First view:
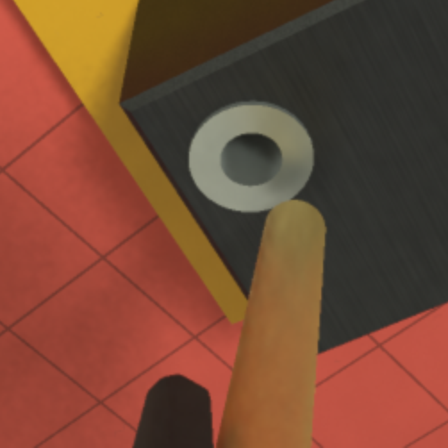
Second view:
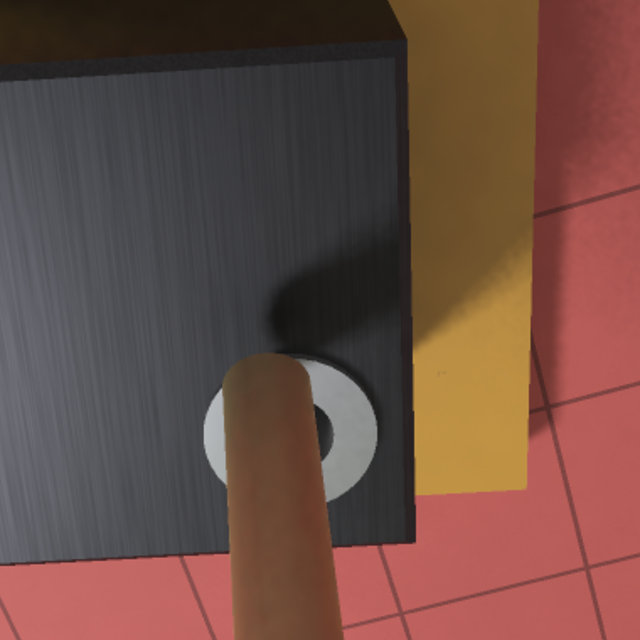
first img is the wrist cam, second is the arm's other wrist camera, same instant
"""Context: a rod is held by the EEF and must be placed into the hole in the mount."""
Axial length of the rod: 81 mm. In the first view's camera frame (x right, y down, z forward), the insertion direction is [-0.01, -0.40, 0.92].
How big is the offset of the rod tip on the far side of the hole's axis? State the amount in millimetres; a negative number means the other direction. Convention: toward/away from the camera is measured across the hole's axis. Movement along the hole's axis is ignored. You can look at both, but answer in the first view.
+10.2

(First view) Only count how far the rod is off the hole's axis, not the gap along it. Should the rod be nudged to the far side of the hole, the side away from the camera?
No

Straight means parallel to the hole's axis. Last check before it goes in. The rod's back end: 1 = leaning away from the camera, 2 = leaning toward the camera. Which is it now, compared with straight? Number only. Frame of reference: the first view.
2

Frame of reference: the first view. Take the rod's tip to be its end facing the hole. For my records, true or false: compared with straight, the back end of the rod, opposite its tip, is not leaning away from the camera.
True

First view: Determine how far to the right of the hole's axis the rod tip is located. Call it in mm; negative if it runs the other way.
+6.5

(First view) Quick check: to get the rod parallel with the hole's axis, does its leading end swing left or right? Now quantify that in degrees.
7° left

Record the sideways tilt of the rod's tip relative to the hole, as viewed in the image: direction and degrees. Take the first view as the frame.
Right, 7°
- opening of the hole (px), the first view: (251, 159)
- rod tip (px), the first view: (295, 228)
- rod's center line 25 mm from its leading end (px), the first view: (285, 298)
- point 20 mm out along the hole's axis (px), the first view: (256, 226)
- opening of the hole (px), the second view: (290, 436)
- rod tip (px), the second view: (266, 386)
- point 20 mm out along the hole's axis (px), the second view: (293, 524)
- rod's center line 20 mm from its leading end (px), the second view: (277, 511)
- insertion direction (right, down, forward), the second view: [-0.01, -0.40, 0.92]
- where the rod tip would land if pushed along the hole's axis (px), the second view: (266, 356)
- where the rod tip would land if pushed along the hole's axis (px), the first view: (291, 202)

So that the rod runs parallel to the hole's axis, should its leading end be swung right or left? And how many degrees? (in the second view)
3° right

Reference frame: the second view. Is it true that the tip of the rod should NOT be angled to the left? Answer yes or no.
yes
